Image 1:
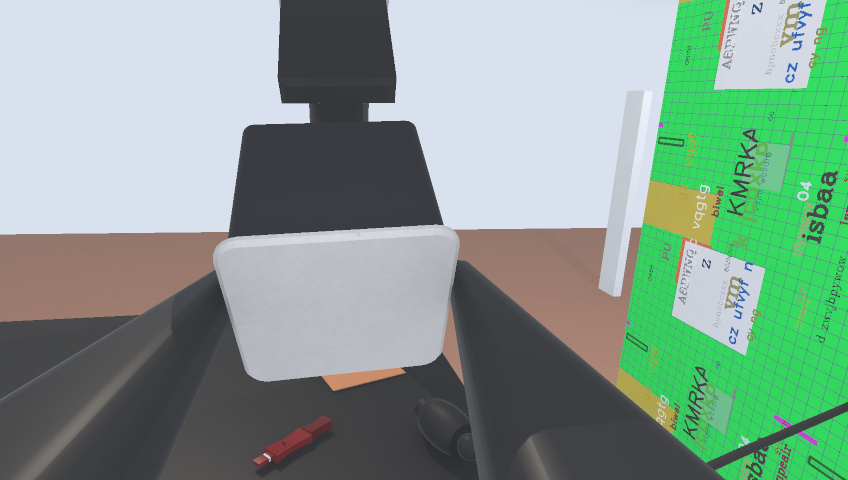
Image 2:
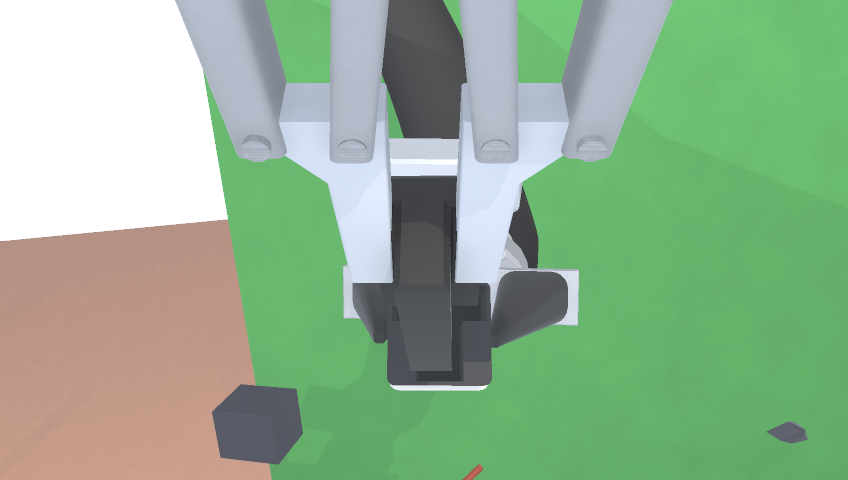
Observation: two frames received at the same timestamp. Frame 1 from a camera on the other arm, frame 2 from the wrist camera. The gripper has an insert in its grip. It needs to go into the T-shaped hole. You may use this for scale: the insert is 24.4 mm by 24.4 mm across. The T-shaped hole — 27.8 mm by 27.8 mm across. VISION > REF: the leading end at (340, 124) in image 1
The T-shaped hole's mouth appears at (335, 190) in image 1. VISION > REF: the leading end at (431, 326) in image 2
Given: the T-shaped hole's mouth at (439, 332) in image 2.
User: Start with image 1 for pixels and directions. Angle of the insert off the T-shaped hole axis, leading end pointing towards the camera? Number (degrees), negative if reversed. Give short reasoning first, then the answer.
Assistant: Leading end at (340, 124)
30 mm back along its center line: (335, 38)
If it were straight, that would be at (334, 63)
The difference has a component of 26.1 px towards the camera
At about 3.72 px/mm, that's 26.1 / 3.72 = 7.0 mm
Its rear end leans asin(7.0 / 30) = 13° that way, so its leading end points away from the camera
Answer: -13

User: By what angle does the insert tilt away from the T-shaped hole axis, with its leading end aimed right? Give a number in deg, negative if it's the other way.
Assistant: -2

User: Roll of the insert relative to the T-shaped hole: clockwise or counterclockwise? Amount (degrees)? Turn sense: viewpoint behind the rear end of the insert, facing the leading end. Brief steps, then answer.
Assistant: Across its leading end, its midline runs from (289, 125) to (388, 123)
Matched to the T-shaped hole, that would run from (289, 125) to (388, 123)
So it's rolled about 0°
Answer: 0°
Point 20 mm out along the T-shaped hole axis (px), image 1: (331, 133)
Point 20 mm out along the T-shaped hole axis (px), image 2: (439, 327)
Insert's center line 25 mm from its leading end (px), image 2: (428, 291)
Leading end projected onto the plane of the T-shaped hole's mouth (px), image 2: (431, 332)
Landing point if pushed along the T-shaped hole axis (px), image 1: (346, 189)
